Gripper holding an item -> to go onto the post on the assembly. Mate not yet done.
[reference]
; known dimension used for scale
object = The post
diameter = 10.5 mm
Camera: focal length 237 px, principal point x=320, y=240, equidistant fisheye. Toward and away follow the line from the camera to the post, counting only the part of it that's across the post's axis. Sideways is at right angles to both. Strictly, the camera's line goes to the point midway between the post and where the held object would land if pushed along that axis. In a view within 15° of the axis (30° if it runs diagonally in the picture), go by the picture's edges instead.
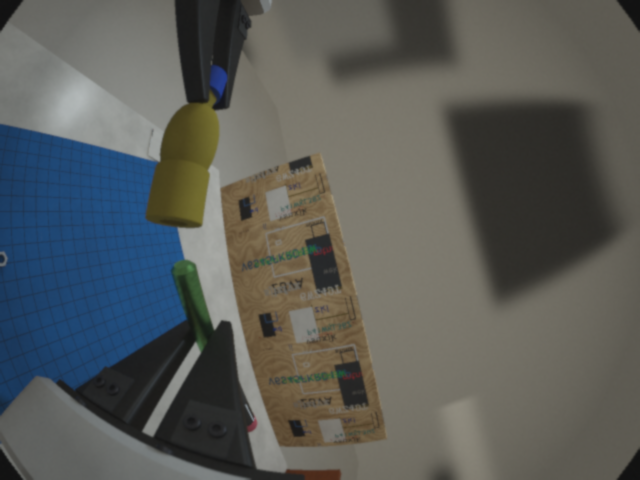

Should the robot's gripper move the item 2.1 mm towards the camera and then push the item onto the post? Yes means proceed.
No. Tilt the item's tail end 19° left and 25° towards the camera, pivoting on its leading end. Then make that move, and slide it straight on.
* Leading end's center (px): x=173, y=222
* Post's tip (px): x=182, y=263
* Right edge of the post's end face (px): x=190, y=261
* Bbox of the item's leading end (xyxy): [145, 216, 202, 228]
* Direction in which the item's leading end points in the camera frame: [-0.04, 0.99, -0.14]

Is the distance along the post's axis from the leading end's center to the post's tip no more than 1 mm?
No
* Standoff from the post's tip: 15.4 mm
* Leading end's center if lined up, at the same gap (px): x=173, y=224
